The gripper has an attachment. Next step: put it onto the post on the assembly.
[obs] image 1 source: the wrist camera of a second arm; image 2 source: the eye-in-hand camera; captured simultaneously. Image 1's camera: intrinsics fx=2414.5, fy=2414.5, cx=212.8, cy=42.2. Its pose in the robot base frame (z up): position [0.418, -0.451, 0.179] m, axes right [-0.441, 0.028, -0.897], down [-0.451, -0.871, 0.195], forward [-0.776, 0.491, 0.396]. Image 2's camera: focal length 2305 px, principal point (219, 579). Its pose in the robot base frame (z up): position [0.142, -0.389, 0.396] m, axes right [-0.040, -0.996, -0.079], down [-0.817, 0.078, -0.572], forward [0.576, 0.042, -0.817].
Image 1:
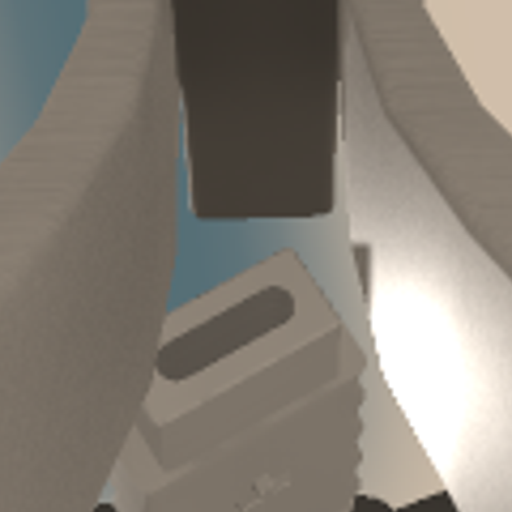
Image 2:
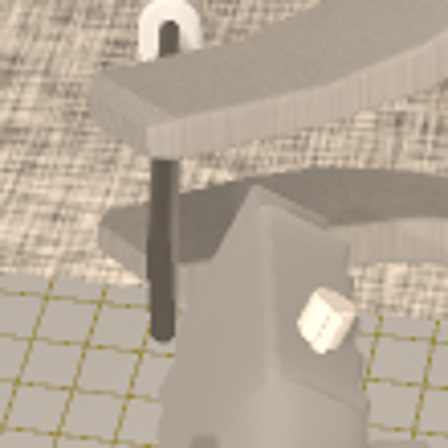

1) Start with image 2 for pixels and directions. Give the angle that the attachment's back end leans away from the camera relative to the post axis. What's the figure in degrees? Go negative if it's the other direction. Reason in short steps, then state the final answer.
Leading end at (250, 275)
30 mm back along its center line: (256, 439)
If it were straight, that would be at (256, 437)
The difference has a component of 1.6 px away from the camera
At about 12.16 px/mm, that's 1.6 / 12.16 = 0.1 mm
Its back end leans asin(0.1 / 30) = 0° that way
Final answer: 0
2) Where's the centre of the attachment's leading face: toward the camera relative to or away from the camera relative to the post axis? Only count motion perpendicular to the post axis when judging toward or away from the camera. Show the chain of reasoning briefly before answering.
Image 2: leading end at (250, 275), post at (160, 289)
Image 1: leading end at (225, 333), post at (262, 203)
Let g be the gap along the axis, d the offset away from image 2's camera, and s the offset to the right in image 2
s ≈ 7.7 mm
In image 2 it looks -1.6 mm out along the axis: 0.4 g + 0.92 d - 0.04 s = -1.6
In image 1 it looks 9.0 mm out along the axis: 0.43 g - 0.04 d + 0.9 s = 9.0
Solving: g = 4.5 mm, d = -3.4 mm
Final answer: Toward
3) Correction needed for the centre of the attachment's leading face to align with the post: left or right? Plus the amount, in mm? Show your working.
Leading end at (250, 275), post at (160, 289)
Gap along the axis ≈ 4.4 mm
Pushed straight on, it lands at (249, 255)
Its miss has a component of 88.6 px right
Scale that way ≈ 11.47 px/mm
Offset = 88.6 / 11.47 = 7.7 mm
Final answer: 7.7 mm left
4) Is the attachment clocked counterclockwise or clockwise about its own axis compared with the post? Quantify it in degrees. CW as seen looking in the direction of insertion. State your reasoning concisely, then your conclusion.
Across its leading end, its midline runs from (213, 257) to (287, 292)
Matched to the post, that would run from (208, 276) to (292, 273)
So it's rolled about 29° clockwise
Final answer: 29° clockwise
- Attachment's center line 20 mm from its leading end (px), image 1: (233, 432)
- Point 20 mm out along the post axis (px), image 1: (266, 315)
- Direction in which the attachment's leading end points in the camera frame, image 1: [-0.04, -0.49, -0.87]
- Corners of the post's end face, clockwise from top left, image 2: (145, 236), (170, 235), (176, 341), (151, 342)
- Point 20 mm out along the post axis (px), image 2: (156, 391)
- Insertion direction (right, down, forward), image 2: [0.00, -0.51, 0.86]
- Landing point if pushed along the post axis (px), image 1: (223, 308)
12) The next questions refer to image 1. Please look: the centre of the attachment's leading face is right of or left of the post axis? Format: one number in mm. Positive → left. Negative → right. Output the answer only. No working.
3.1
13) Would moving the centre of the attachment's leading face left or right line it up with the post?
Right
